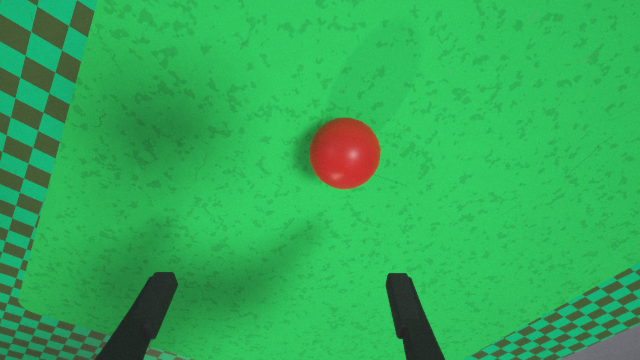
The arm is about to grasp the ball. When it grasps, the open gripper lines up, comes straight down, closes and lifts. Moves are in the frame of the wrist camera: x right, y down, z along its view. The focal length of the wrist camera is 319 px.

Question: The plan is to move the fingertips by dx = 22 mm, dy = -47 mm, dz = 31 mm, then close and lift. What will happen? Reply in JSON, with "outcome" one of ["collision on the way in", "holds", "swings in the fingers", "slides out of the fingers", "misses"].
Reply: {"outcome": "holds"}
